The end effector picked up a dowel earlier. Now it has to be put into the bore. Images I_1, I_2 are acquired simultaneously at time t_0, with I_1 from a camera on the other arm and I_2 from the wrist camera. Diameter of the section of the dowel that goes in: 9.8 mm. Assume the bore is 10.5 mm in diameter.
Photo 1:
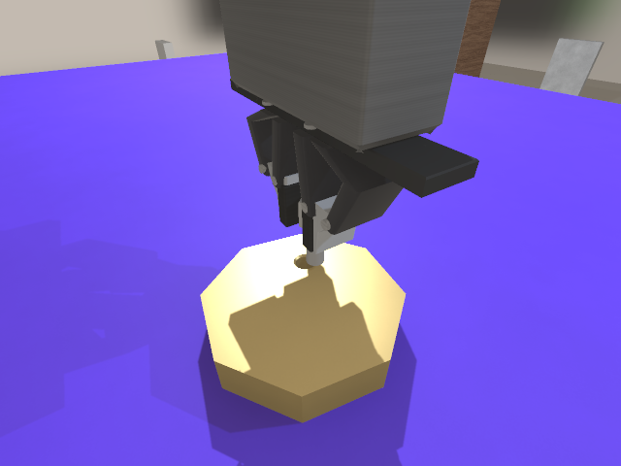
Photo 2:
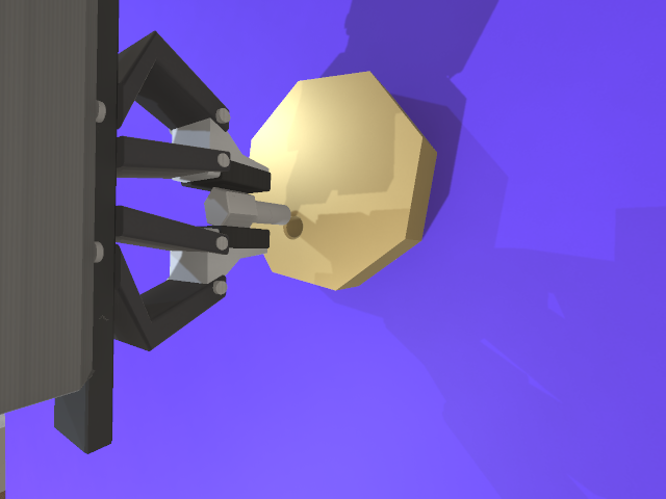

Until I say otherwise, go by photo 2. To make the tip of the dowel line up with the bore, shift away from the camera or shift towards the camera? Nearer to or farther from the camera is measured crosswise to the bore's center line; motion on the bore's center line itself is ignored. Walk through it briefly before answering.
Photo 2: leading end at (283, 215), bore at (293, 226)
Photo 1: leading end at (315, 260), bore at (304, 261)
Let g be the gap along the axis, d the offset away from photo 2's camera, and s the offset downward in photo 2
s ≈ -5.0 mm
In photo 2 it looks 4.8 mm out along the axis: 0.65 g + 0.76 d + 0.02 s = 4.8
In photo 1 it looks 5.6 mm across the axis (right is positive): 0.92 d - 0.39 s = 5.6
Solving: g = 2.9 mm, d = 4.0 mm
So: Towards
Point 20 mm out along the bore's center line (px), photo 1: (304, 232)
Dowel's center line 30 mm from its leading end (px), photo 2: (232, 209)
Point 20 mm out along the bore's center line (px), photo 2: (262, 223)
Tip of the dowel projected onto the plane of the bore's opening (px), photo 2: (288, 215)
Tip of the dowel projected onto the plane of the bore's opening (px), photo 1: (315, 265)
